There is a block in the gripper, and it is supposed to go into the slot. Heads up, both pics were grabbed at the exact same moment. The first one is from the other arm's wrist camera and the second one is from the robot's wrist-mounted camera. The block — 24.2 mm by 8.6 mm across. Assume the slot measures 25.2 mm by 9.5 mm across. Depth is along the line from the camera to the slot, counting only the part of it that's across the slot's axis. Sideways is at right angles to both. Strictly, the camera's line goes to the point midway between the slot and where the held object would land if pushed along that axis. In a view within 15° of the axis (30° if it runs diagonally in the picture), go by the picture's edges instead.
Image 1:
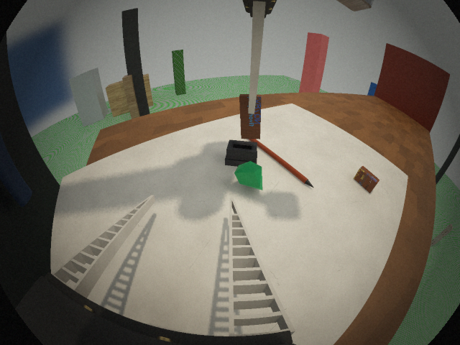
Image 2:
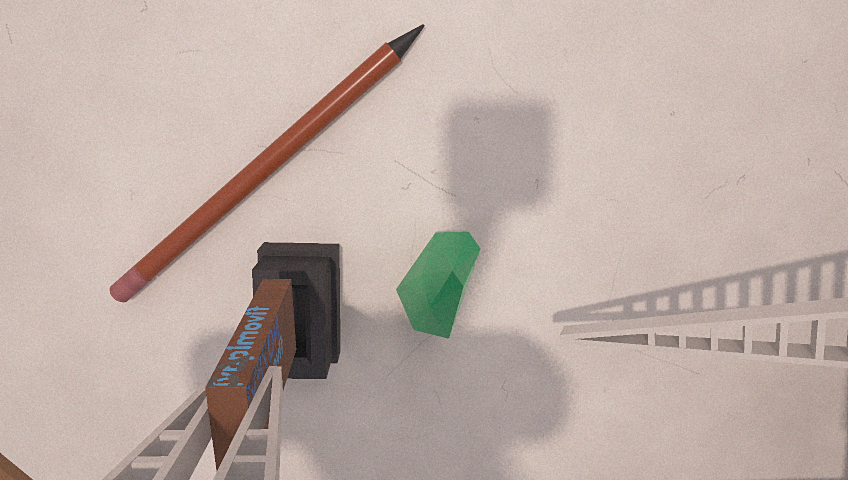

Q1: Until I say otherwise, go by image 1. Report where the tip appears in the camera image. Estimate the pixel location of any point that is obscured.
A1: (250, 137)

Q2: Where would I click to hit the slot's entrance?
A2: (242, 145)

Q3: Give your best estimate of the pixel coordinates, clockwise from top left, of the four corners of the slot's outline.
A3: (233, 142), (251, 144), (251, 148), (232, 146)

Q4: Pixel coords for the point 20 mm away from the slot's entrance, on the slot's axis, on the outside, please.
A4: (243, 132)

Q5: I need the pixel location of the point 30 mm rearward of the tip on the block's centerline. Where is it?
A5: (250, 116)

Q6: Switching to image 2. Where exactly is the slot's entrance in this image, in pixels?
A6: (290, 325)

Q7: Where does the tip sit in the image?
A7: (279, 315)

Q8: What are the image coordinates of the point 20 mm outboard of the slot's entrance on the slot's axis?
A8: (277, 352)

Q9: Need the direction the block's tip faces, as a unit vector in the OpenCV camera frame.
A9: [-0.04, -0.35, 0.94]

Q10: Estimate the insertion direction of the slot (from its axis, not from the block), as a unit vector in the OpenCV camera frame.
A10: [-0.03, -0.27, 0.96]

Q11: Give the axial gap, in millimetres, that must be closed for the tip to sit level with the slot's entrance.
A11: 14.3 mm

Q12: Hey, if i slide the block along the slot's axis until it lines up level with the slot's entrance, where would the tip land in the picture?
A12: (288, 298)

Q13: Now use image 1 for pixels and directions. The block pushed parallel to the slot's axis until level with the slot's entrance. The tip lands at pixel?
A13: (249, 146)

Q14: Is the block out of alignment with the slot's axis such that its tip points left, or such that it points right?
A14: right

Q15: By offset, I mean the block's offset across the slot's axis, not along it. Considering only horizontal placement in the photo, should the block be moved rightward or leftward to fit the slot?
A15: It should be moved leftward.

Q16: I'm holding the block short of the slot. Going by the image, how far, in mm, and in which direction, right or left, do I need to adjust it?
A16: 9.9 mm, left

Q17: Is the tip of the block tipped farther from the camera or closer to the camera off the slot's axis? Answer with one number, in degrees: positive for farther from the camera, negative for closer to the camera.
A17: 1

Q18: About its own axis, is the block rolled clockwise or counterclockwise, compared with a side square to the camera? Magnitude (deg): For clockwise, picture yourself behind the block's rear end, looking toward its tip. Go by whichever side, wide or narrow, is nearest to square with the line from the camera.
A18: clockwise, 2°
